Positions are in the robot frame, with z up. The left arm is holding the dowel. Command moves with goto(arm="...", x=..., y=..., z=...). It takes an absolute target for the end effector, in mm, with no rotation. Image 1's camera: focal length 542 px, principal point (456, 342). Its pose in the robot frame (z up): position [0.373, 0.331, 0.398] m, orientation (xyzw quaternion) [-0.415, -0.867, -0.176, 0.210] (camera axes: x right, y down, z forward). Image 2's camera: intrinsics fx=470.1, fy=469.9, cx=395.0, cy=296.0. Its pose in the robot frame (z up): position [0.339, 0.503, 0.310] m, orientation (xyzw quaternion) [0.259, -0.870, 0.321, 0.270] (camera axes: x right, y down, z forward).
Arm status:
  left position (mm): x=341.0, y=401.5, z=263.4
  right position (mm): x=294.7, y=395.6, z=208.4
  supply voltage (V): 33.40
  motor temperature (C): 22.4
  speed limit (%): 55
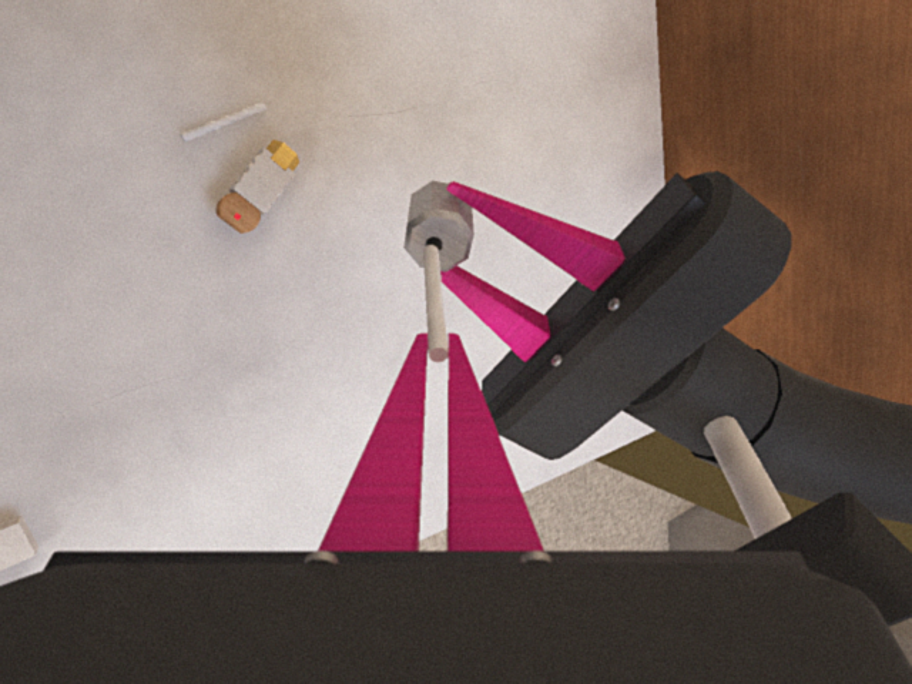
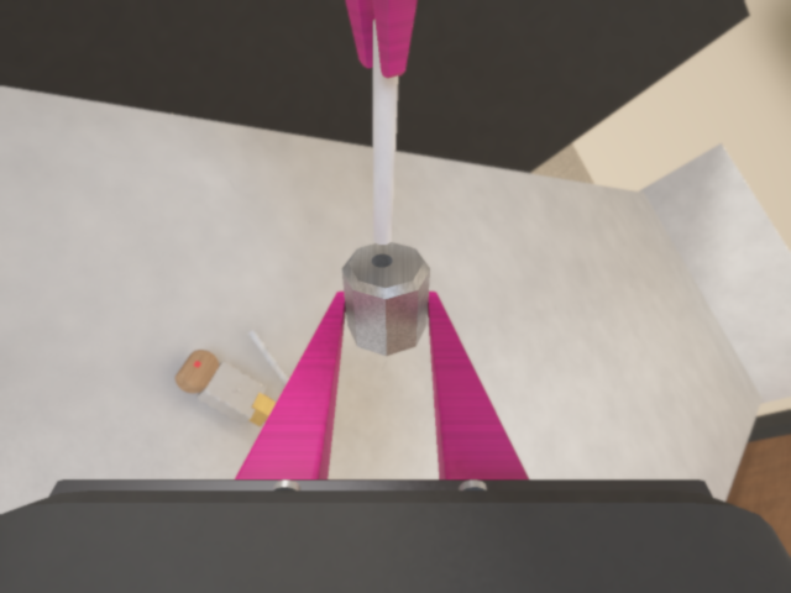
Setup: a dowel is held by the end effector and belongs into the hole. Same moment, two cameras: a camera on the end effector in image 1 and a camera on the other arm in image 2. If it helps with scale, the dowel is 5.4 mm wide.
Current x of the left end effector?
341.0 mm
